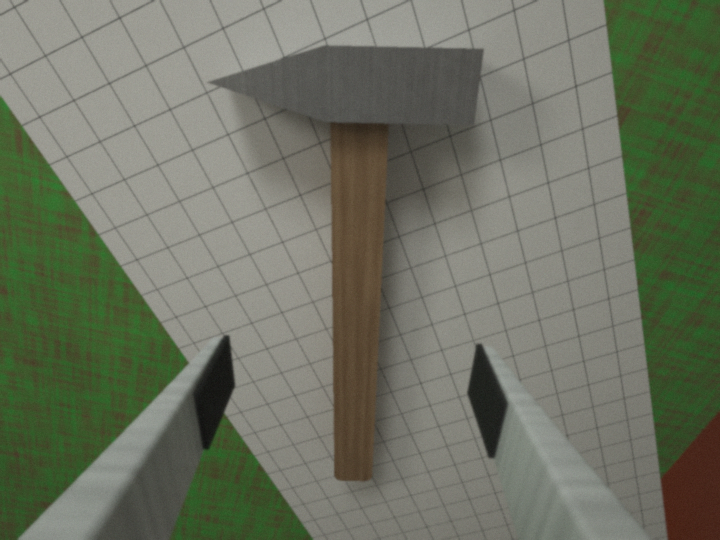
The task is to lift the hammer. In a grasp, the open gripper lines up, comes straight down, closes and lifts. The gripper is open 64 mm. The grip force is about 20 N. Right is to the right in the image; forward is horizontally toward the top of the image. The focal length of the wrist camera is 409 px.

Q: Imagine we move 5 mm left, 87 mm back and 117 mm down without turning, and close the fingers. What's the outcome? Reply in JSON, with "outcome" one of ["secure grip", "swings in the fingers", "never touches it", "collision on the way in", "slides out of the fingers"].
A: {"outcome": "swings in the fingers"}
